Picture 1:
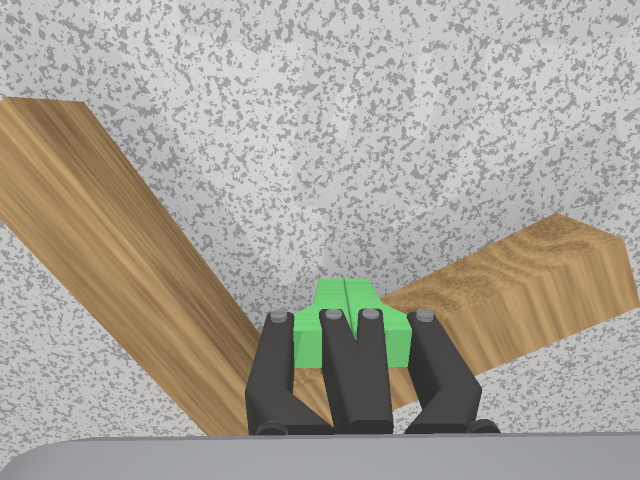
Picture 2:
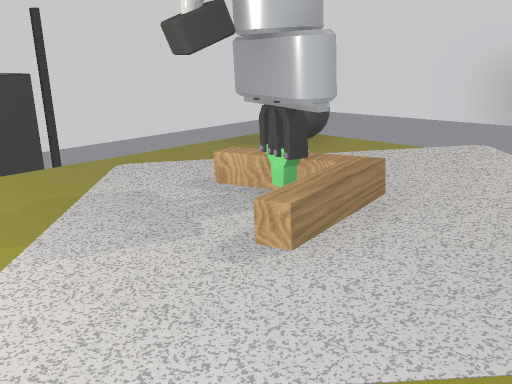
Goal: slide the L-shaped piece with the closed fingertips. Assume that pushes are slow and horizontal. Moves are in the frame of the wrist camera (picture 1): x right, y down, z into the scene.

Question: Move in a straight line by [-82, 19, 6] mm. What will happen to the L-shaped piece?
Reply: It slides along with almost no turn.
